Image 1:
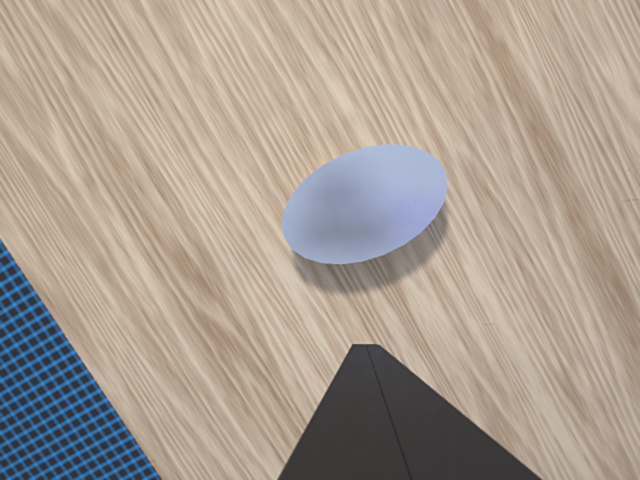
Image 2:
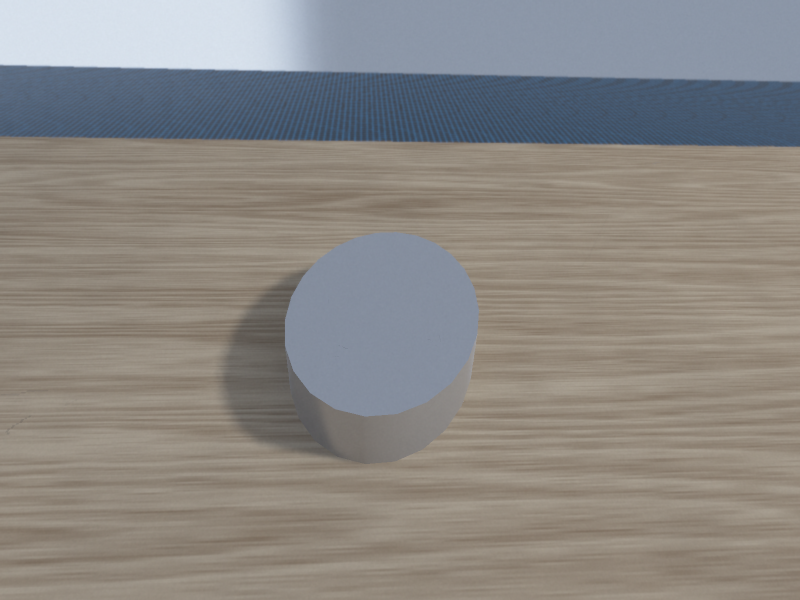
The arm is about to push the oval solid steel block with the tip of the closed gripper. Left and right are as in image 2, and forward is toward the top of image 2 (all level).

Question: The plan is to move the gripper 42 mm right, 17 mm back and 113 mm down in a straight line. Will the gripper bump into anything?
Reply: Yes.
